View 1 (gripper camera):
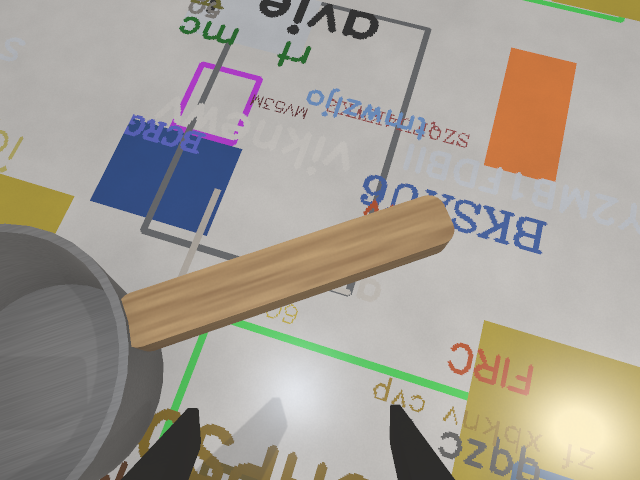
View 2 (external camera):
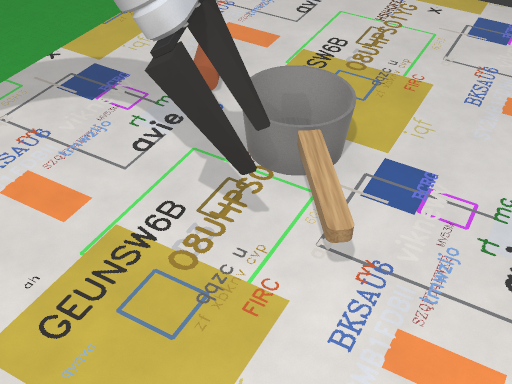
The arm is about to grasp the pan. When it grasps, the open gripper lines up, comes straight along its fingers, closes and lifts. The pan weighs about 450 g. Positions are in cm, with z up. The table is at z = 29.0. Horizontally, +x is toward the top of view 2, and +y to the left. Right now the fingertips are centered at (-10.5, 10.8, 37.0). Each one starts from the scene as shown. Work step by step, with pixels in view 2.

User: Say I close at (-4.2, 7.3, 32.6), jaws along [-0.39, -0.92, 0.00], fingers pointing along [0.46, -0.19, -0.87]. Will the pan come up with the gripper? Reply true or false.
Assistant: Open fingertips: (263, 138) and (322, 154)
Their height above the table: 3.6 cm
Way in: a finger hits the pan at (320, 146).
Answer: false

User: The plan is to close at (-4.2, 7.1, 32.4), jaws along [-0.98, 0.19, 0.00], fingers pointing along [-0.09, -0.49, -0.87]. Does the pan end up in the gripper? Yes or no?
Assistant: Open fingertips: (289, 167) and (298, 130)
Their height above the table: 3.4 cm
Way in: clear.
The fingers overlap it by 3.7 cm from their tips.
Width at the pads: 0.7 cm
Once gripped, the pads press on it about 10° from head-on.
Weight: about 450 g
Center of mass: (297, 130)
The pads can hold that.
Answer: Yes
